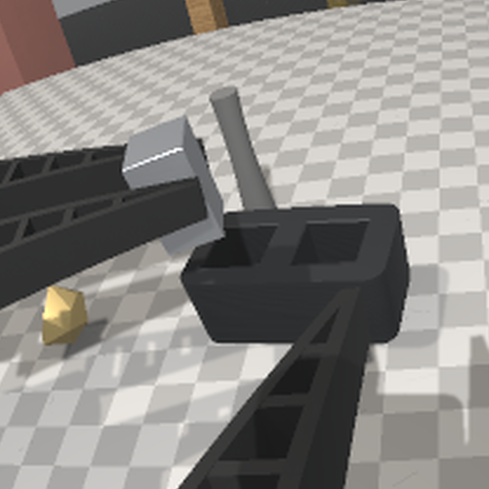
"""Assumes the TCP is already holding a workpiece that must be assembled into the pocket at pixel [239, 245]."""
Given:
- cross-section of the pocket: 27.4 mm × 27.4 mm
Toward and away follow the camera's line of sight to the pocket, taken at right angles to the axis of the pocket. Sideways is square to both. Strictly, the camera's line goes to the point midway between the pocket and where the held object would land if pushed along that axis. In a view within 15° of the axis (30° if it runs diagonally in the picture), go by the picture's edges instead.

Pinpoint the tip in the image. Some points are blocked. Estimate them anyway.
(196, 227)
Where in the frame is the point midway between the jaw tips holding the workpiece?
(204, 176)
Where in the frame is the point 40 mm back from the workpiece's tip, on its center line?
(156, 146)
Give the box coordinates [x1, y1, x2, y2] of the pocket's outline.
[201, 223, 277, 267]
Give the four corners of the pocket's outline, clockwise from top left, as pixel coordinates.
(223, 227), (277, 223), (258, 265), (201, 267)
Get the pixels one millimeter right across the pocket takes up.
2.3
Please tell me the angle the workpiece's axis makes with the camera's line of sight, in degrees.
54°
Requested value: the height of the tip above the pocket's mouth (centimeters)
2.45 cm
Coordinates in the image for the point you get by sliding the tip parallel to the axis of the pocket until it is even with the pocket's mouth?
(217, 274)
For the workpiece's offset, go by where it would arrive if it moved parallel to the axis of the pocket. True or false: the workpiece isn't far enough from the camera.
True
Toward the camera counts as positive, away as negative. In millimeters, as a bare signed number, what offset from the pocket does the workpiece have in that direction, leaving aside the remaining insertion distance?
13.1
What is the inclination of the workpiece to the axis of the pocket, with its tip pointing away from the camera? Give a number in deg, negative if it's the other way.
5
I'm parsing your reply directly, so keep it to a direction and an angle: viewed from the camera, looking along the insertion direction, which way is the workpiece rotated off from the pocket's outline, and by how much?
counterclockwise 22°
